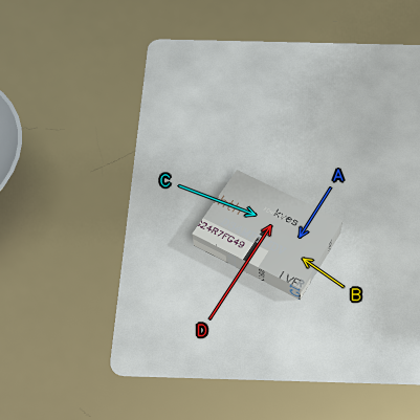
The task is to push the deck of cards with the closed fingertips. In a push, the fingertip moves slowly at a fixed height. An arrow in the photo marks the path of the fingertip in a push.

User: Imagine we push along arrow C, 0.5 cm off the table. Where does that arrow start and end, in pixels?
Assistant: From (179, 185) to (254, 214)

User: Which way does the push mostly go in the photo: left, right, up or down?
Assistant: right

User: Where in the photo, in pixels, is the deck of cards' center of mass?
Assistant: (267, 233)

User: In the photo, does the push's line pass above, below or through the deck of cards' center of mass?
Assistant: Above it

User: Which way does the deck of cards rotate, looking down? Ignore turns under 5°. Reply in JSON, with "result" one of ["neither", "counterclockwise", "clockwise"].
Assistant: {"result": "clockwise"}
